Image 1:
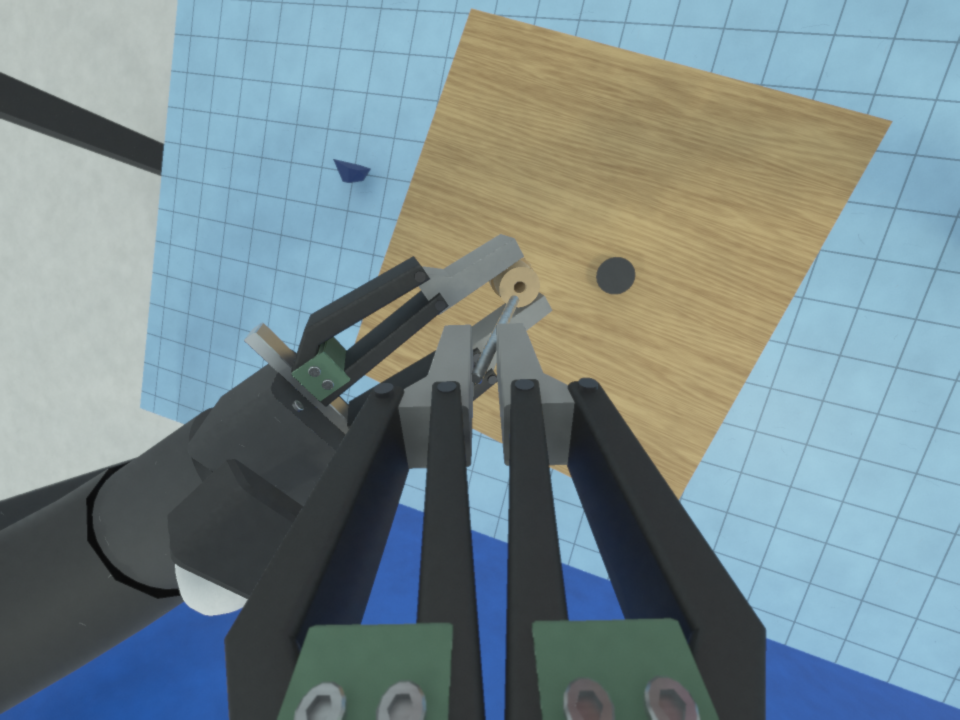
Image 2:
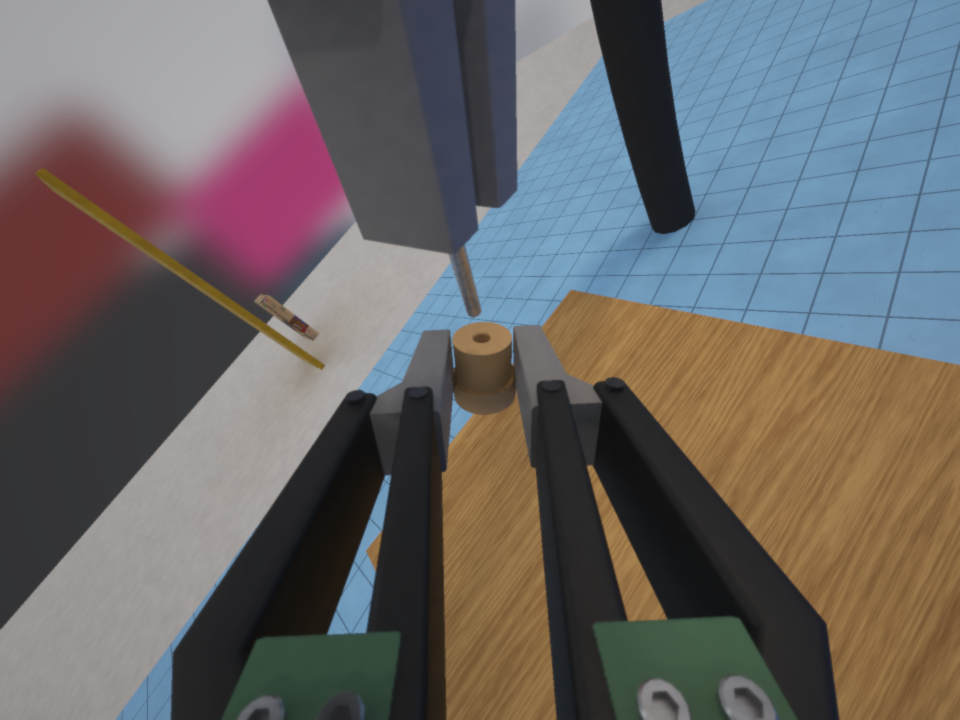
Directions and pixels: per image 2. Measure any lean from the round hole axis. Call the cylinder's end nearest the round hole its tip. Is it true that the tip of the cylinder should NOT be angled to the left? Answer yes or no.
no
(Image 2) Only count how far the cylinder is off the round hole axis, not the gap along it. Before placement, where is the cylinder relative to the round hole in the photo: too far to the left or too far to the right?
It's too far to the left.
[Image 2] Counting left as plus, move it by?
-2 mm
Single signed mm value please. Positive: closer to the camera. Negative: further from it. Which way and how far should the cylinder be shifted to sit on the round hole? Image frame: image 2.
-5
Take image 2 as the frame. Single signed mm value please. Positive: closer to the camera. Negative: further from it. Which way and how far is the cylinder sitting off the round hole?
5
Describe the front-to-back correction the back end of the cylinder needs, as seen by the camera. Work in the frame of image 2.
Leaning away from the camera
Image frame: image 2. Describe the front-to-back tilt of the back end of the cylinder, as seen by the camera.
Leaning toward the camera
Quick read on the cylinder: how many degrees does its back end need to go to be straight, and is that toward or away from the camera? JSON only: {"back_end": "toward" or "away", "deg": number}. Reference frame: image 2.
{"back_end": "away", "deg": 25.2}
